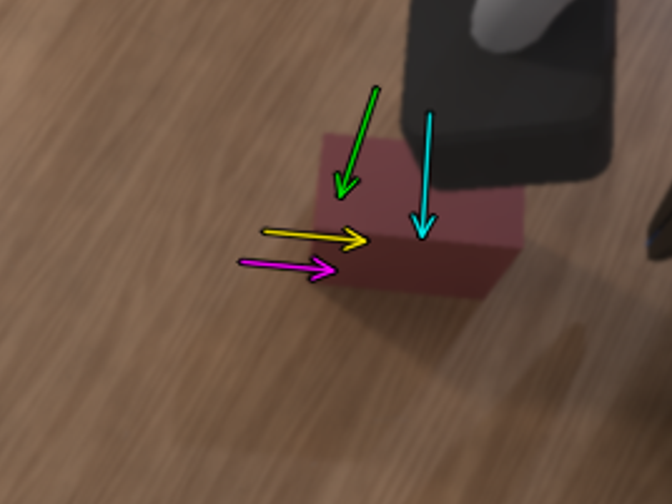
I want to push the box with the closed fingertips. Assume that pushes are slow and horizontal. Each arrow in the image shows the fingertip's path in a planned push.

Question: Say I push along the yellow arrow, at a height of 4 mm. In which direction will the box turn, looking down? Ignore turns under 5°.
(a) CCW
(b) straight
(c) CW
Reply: b
